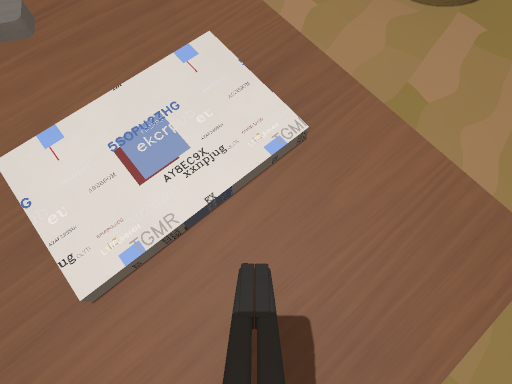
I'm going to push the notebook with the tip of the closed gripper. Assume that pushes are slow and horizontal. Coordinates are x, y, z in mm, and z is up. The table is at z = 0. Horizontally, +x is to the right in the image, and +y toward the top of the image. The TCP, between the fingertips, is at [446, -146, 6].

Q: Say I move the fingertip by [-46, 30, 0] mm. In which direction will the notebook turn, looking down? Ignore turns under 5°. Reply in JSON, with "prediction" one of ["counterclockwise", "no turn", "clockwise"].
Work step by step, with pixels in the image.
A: The push goes from [254, 269] to [156, 204].
In the image, it goes mostly left.
The center of mass is at [158, 149].
The push's line passes below the center of mass.
Pushing left, below the center of mass, turns it clockwise.
Answer: {"prediction": "clockwise"}

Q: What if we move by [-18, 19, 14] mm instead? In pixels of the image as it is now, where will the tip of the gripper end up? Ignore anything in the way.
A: [211, 219]

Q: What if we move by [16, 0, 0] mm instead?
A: [292, 269]
